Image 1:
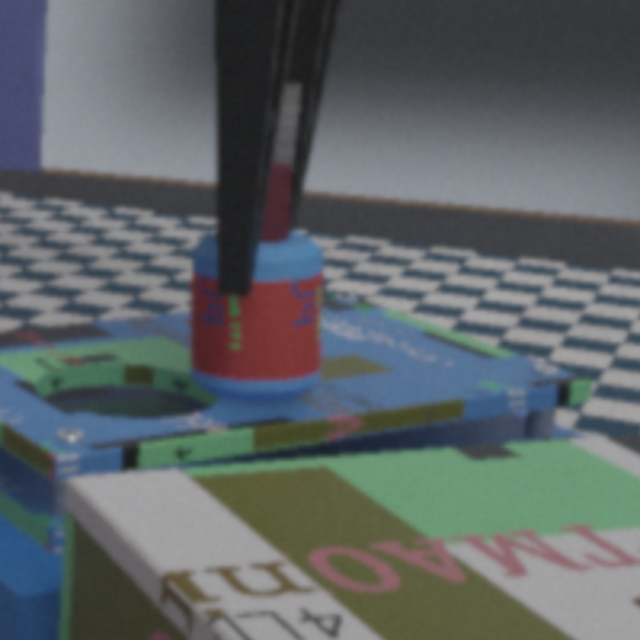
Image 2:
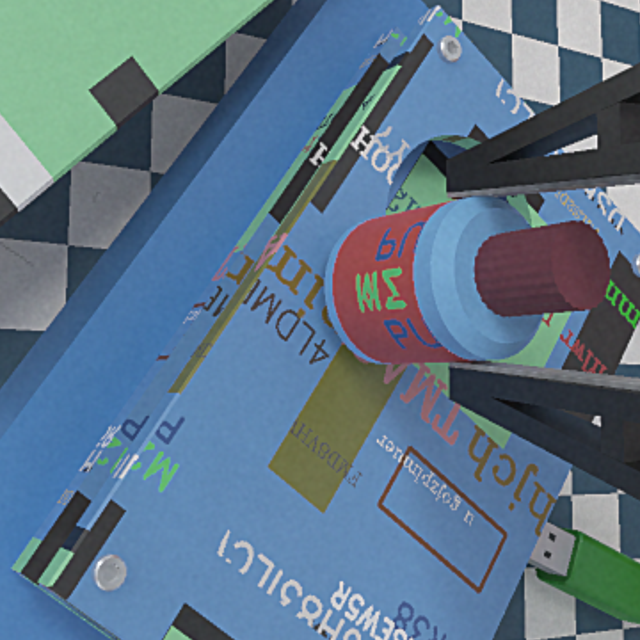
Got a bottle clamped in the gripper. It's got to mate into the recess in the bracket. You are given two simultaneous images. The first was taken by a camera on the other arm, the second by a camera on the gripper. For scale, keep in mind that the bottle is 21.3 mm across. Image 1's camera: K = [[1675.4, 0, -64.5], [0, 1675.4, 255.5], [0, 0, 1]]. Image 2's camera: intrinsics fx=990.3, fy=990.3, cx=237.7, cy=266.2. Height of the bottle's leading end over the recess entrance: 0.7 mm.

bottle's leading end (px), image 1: [255, 386]
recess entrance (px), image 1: [127, 389]
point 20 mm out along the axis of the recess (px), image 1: [133, 273]
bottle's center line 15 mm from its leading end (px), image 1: [256, 299]
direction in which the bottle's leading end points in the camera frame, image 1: [0.03, 0.98, 0.19]
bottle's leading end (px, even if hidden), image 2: [373, 292]
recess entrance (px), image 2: [462, 229]
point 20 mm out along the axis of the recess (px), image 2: [559, 207]
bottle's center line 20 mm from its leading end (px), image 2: [472, 279]
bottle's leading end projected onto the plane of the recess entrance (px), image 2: [370, 292]
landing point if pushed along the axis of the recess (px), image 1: [255, 390]
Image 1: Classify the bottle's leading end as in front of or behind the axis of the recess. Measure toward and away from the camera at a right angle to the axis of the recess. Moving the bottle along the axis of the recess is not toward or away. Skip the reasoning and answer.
behind
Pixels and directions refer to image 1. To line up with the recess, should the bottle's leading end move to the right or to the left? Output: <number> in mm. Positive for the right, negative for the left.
-21.1
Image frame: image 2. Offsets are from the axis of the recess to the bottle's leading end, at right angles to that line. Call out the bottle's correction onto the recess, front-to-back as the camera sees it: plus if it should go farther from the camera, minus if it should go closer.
+20.5 mm
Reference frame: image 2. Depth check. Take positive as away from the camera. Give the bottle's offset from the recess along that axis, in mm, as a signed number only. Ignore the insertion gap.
-20.5
